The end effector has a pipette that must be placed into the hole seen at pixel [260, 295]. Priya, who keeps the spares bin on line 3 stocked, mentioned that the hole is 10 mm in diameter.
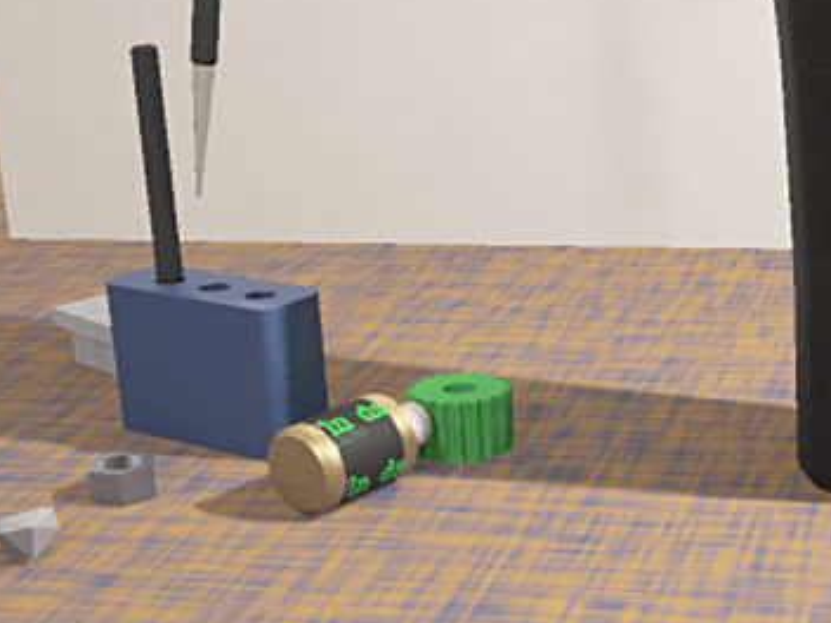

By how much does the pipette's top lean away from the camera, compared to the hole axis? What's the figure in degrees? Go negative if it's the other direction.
+18
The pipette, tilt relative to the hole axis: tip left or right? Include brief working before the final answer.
Tip at [198, 197]
50 mm back along its center line: [205, 30]
If it were straight, that would be at [180, 29]
The difference has a component of 24.4 px right
At about 3.39 px/mm, that's 24.4 / 3.39 = 7.2 mm
Its top leans asin(7.2 / 50) = 8° that way, so its tip points left
=> left
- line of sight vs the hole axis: 75°
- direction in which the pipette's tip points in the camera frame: [-0.05, 1.00, 0.05]
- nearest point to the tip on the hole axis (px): [250, 199]
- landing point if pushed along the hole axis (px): [208, 291]
